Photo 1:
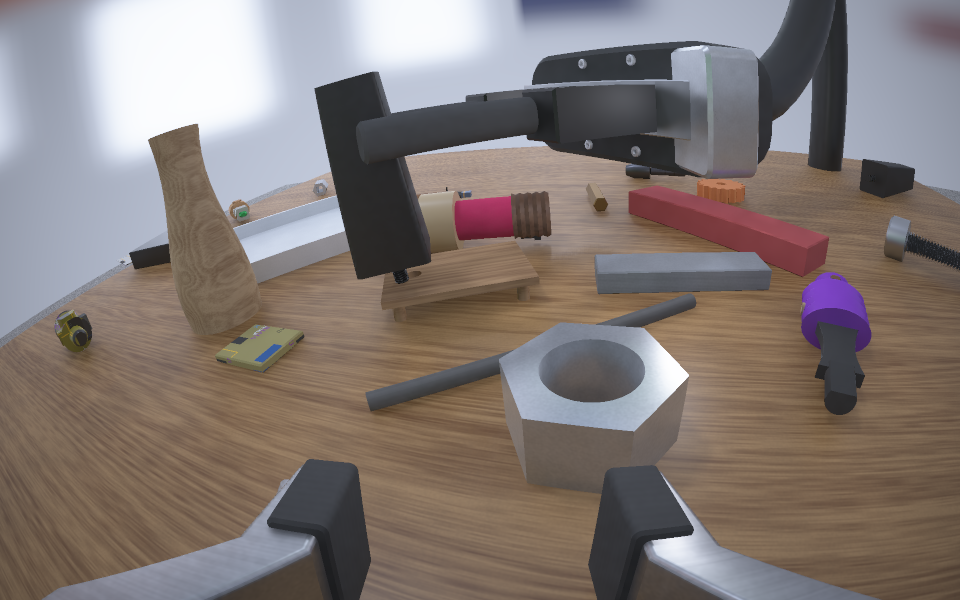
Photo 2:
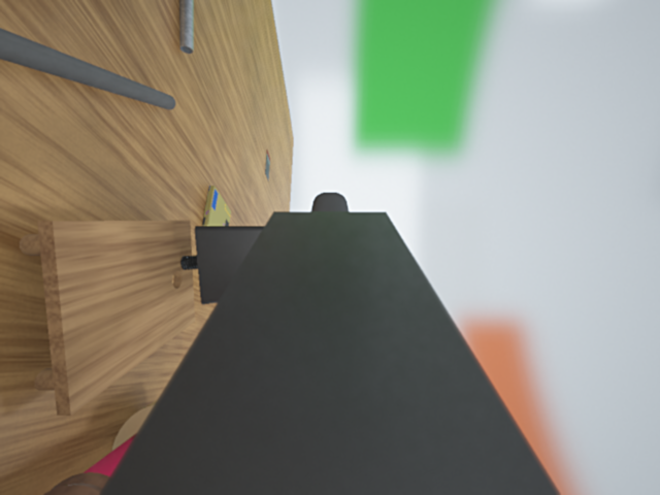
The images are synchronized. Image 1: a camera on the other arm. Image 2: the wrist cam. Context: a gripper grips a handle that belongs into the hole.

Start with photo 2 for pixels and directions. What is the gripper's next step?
Tilt the handle's tail end 4° down in the image and 4° toward the camera, pivoting on its tip. Shift the handle 0.65 cm down in the image and 0.35 cm toward the camera. Then push it straight in.
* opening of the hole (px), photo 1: (413, 274)
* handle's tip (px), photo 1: (402, 280)
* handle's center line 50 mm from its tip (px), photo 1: (368, 161)
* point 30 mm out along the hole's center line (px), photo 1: (400, 205)
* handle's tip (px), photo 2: (183, 263)
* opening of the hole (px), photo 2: (177, 279)
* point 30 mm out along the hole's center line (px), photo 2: (254, 279)
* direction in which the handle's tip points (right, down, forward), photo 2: [-1.00, 0.06, -0.07]
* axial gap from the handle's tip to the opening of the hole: 0.04 cm
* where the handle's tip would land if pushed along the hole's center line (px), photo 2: (182, 263)
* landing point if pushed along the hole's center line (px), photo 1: (402, 281)
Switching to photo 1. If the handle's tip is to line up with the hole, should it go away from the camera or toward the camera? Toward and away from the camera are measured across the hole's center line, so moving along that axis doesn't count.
away
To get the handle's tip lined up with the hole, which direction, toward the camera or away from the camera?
away
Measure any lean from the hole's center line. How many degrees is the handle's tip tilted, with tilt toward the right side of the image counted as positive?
4°
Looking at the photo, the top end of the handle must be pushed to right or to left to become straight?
right
